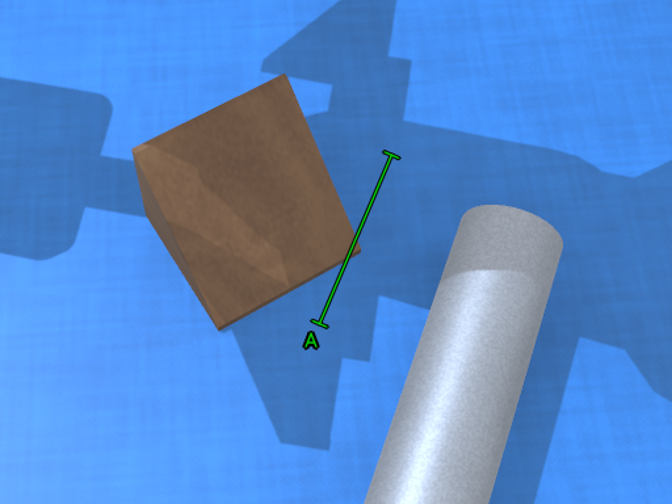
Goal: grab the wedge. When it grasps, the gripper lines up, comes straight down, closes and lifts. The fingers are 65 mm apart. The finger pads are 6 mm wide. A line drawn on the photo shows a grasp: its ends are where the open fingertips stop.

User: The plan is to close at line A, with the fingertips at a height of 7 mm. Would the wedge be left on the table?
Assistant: Yes
